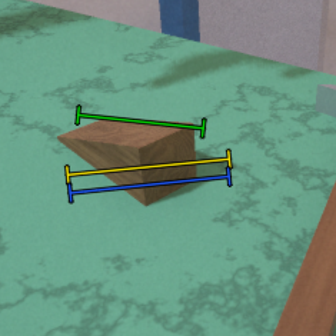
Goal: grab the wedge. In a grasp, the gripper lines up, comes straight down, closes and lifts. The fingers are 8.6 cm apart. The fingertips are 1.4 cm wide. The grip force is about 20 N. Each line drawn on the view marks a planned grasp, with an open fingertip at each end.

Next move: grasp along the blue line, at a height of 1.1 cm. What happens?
A finger catches its edge, and pushes it aside.
